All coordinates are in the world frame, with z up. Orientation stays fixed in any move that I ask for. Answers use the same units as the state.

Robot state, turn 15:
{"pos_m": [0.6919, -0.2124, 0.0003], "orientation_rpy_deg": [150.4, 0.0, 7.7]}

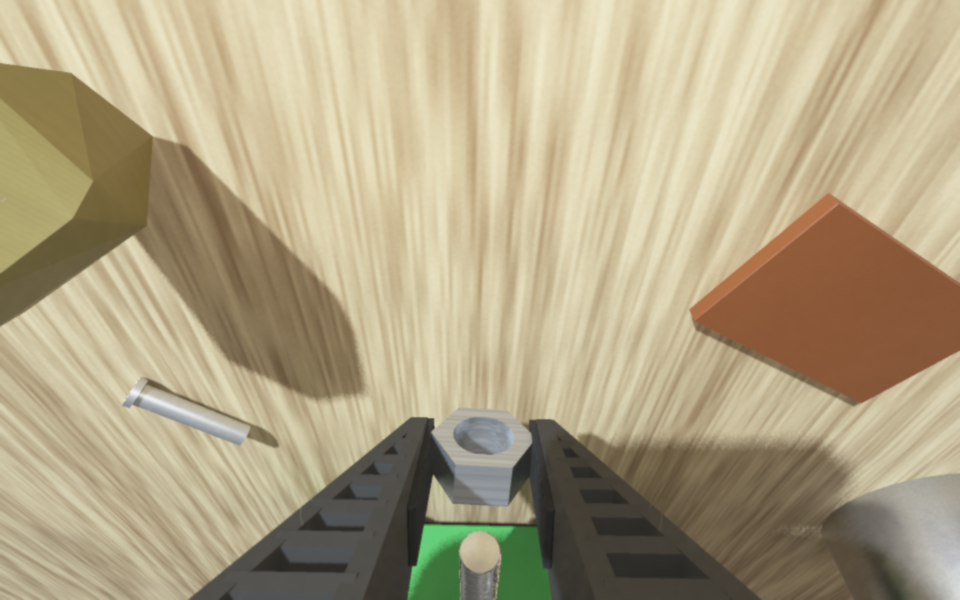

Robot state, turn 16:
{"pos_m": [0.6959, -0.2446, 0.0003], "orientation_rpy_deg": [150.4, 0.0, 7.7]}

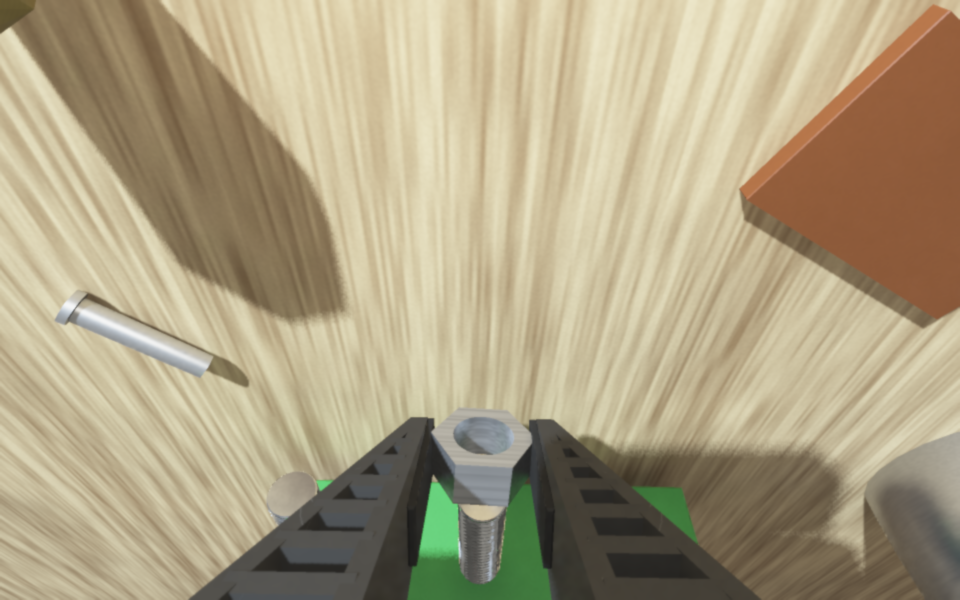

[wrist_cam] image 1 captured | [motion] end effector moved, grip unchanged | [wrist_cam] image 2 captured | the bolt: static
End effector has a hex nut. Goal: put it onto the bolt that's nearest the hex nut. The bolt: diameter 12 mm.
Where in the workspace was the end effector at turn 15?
[0.6919, -0.2124, 0.0003]
